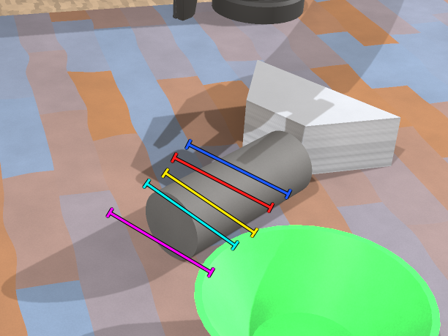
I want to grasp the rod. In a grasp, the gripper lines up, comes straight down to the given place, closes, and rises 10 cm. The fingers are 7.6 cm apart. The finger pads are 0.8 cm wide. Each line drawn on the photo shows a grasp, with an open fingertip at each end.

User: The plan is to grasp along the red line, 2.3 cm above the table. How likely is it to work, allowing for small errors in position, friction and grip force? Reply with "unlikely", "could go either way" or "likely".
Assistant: likely
